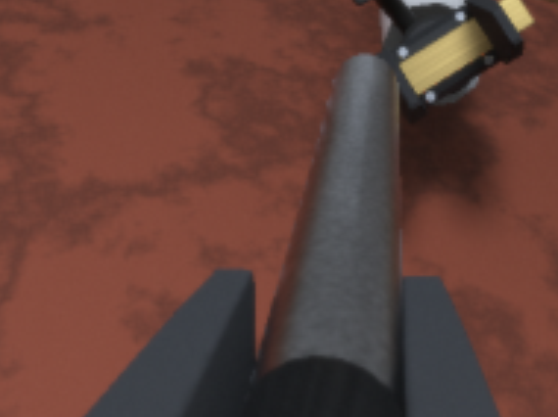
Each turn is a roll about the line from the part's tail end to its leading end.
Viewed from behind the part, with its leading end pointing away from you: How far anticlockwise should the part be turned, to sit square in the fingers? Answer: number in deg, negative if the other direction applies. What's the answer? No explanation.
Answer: 14
